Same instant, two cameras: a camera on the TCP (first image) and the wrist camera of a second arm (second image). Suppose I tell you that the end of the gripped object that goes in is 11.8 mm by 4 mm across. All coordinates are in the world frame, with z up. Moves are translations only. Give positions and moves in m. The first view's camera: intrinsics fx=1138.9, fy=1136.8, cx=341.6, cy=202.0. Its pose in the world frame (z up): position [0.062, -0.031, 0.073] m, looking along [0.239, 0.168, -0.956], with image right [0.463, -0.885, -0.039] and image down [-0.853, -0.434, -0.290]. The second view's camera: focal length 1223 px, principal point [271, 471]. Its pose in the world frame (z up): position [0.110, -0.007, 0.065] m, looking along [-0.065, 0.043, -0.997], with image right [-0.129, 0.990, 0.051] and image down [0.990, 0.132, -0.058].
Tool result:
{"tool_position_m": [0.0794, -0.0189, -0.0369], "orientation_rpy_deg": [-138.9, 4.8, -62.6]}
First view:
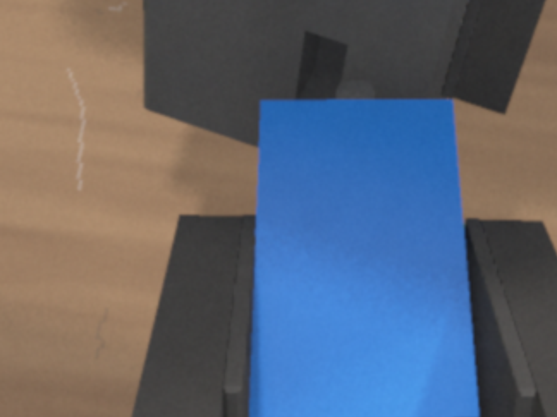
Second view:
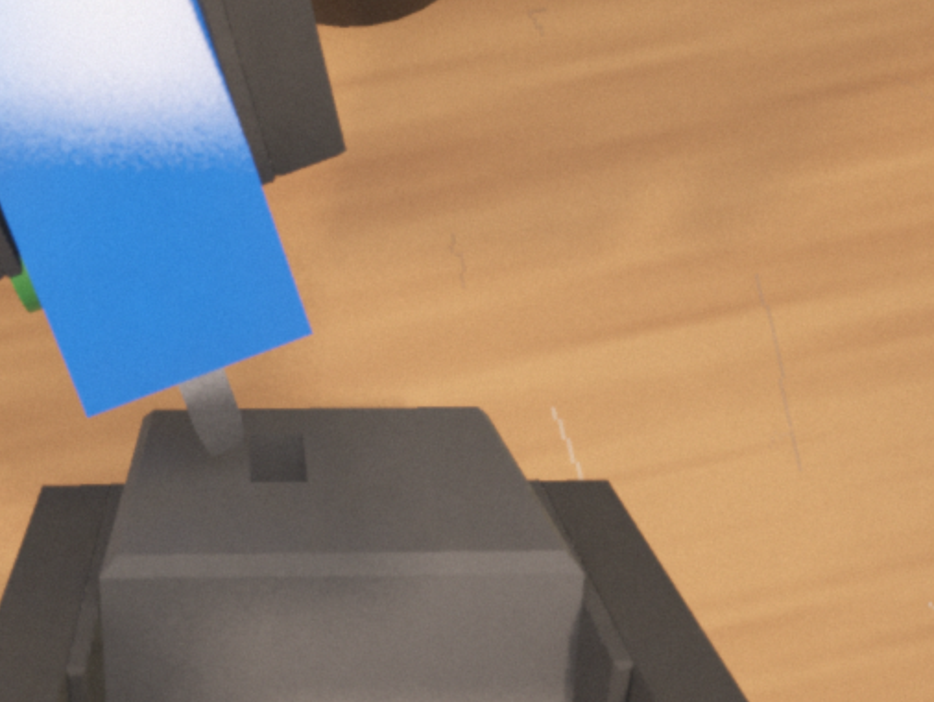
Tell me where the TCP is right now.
[0.0794, -0.0189, -0.0369]

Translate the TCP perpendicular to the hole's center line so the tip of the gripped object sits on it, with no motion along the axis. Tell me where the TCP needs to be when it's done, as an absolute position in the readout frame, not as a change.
[0.0792, -0.0143, -0.0358]
